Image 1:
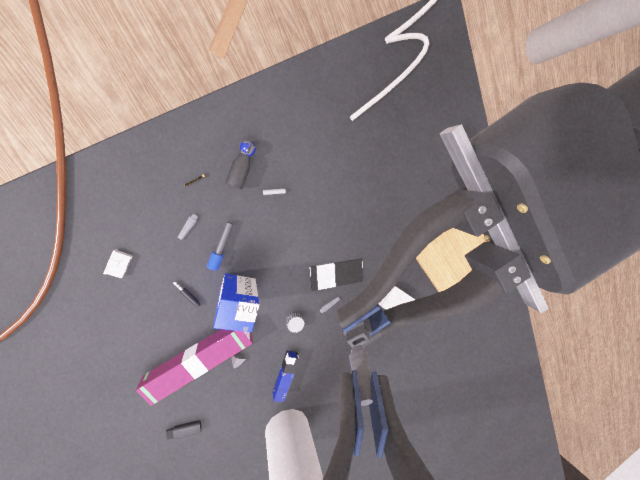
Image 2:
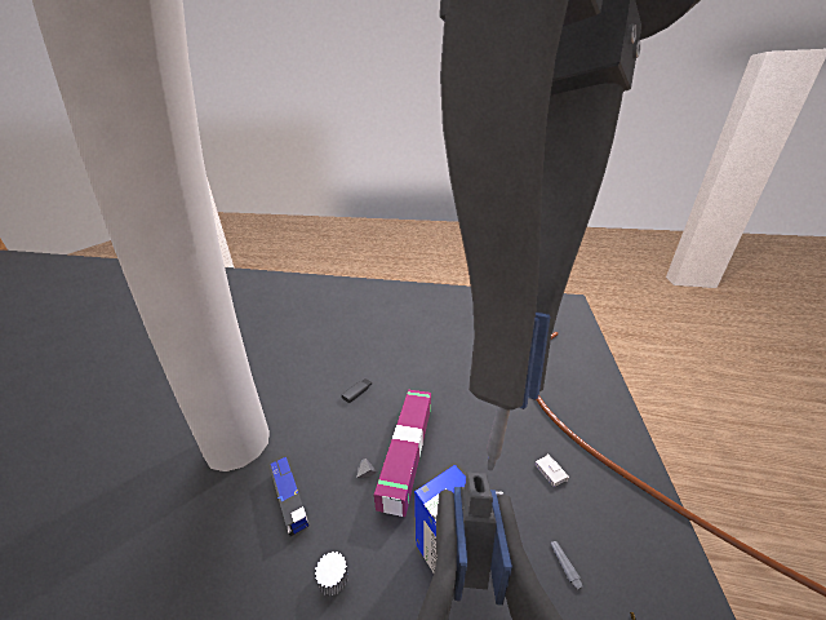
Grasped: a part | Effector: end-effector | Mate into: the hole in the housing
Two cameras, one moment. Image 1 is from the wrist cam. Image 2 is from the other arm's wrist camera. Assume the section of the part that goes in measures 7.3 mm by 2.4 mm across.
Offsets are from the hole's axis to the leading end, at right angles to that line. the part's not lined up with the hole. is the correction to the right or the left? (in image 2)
to the left
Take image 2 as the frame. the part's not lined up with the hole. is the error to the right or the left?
to the right
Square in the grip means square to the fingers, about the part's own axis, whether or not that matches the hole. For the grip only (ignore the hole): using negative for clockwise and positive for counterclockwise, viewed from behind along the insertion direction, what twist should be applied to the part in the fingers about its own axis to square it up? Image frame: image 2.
-23°
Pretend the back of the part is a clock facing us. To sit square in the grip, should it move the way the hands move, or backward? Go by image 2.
It should move the way the hands move, 23°.
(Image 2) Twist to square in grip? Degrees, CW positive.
+23°
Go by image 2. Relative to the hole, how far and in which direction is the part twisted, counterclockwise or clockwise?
It's twisted 15° clockwise.
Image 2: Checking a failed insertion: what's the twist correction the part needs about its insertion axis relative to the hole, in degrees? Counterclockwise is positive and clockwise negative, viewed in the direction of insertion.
15°
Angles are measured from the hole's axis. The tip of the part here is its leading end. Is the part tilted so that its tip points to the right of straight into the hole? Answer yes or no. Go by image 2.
no
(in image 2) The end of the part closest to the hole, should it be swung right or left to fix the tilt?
It should be swung right.
